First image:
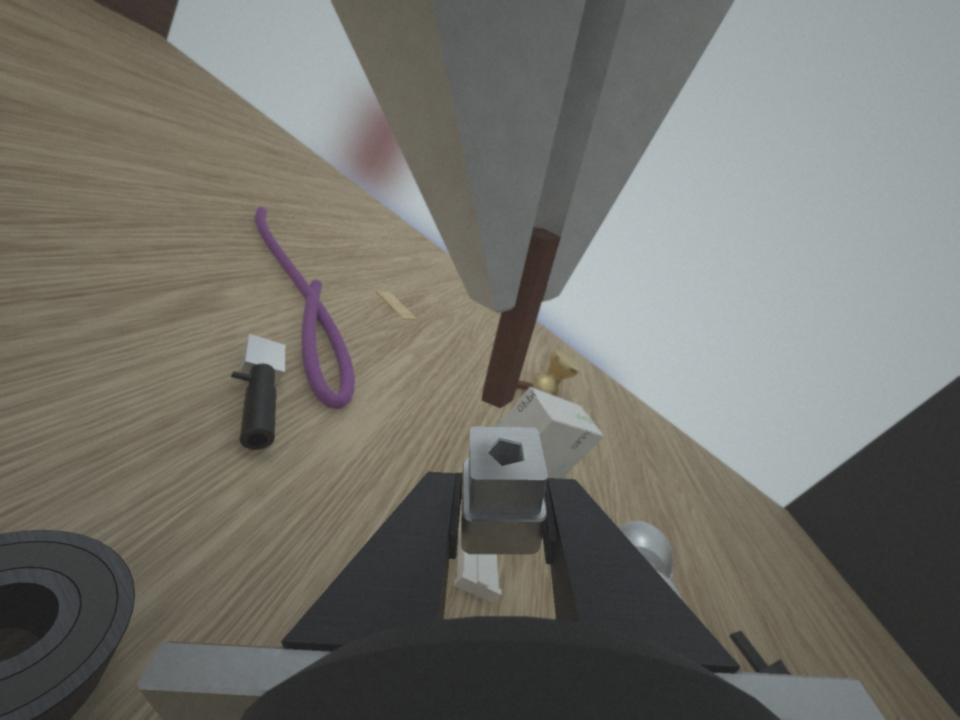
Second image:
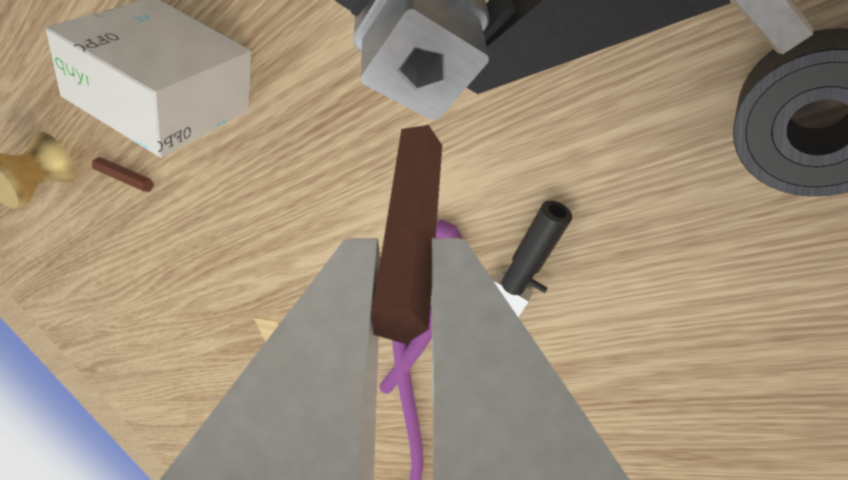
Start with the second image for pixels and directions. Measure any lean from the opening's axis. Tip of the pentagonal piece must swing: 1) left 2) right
1

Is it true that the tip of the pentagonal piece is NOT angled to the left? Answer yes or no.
yes

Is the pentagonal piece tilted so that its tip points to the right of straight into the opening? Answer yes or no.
yes

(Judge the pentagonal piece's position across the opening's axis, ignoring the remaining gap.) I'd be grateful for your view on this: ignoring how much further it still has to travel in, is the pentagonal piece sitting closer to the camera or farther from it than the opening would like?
farther

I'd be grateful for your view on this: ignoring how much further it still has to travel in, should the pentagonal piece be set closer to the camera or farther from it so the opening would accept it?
closer

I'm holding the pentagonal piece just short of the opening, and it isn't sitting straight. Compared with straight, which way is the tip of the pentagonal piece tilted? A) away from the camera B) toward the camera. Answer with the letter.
A

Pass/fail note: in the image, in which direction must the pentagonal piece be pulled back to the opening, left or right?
Right

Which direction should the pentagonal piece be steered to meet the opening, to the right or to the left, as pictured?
It should be steered to the right.

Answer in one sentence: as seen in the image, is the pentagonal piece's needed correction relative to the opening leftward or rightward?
Its needed correction is rightward.
